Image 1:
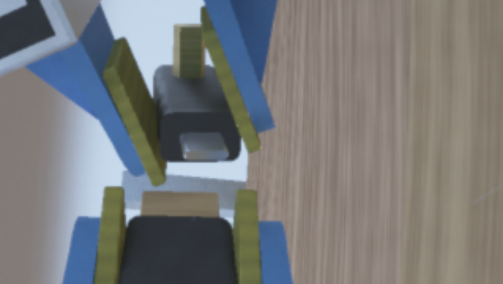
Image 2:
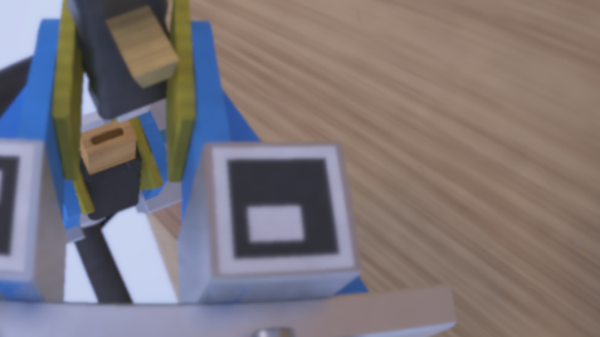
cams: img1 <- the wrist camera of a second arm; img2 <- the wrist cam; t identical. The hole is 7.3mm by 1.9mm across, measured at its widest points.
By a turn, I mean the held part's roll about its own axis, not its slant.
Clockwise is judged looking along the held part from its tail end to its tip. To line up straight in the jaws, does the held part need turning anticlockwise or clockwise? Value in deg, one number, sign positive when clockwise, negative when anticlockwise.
22
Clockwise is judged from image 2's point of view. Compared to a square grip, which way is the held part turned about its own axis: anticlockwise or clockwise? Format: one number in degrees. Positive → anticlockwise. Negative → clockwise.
22
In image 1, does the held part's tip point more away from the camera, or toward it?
toward
